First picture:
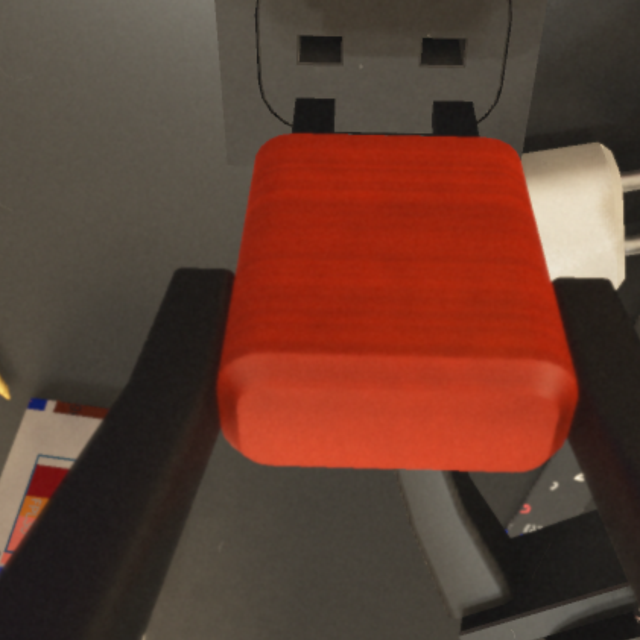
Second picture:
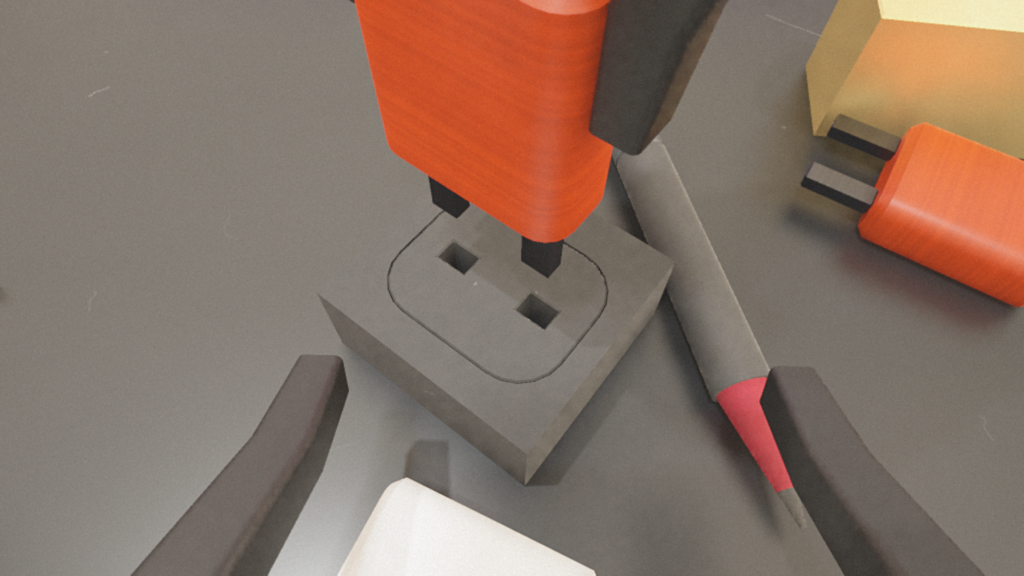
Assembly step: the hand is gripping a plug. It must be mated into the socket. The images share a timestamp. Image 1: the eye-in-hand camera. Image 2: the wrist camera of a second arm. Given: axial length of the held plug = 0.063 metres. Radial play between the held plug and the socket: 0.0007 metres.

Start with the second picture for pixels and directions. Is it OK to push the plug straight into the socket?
Yes. It's lined up and straight, so slide it straight in.

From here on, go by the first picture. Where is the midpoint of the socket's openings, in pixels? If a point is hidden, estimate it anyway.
(381, 51)

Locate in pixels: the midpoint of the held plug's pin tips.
(383, 108)

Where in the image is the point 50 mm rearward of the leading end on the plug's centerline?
(392, 337)

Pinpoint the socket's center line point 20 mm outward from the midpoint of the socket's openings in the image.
(383, 111)

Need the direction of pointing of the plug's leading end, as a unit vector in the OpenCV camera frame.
[0.03, -0.59, 0.81]

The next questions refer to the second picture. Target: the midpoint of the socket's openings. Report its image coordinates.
(497, 282)

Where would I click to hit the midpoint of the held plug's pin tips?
(494, 234)

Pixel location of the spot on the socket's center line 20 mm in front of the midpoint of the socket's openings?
(495, 229)

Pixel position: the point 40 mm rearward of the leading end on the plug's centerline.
(489, 68)

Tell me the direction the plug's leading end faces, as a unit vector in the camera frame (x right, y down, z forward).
[0.00, 0.51, 0.86]

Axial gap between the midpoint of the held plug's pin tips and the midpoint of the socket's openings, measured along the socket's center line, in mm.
19 mm

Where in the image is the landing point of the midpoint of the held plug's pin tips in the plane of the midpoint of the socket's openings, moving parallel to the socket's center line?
(496, 283)

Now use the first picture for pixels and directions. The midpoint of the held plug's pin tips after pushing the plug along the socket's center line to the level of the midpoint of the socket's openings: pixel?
(381, 53)

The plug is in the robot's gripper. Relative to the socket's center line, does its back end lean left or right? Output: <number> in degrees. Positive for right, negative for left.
0
